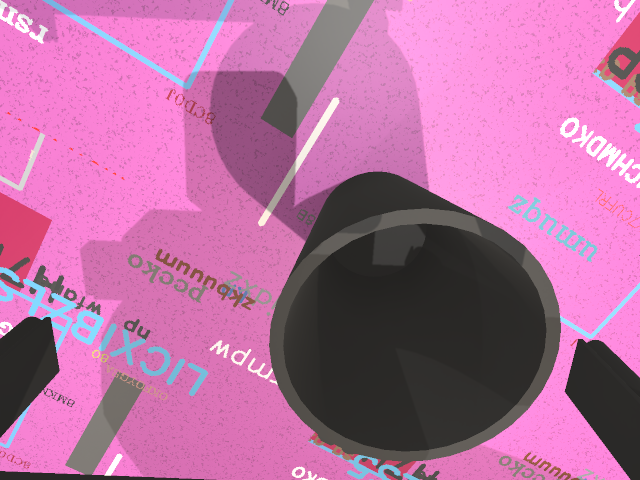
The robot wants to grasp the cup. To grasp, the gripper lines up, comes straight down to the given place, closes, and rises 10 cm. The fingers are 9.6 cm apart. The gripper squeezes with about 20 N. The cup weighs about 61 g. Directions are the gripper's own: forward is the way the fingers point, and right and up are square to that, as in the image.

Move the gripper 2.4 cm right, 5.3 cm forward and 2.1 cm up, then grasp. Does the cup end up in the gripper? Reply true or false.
false
